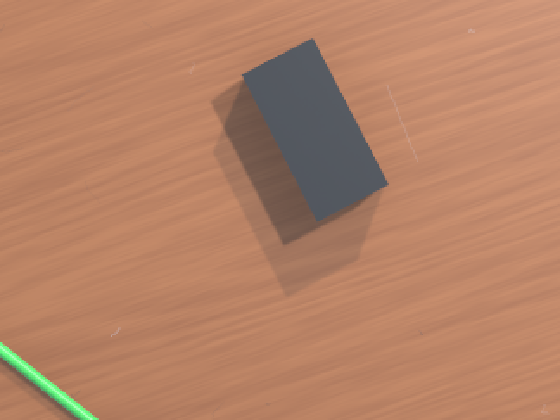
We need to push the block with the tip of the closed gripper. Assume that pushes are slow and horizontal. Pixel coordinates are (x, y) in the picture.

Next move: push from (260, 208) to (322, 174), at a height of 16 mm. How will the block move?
It slides, and turns counterclockwise by about 20° (seen from above).
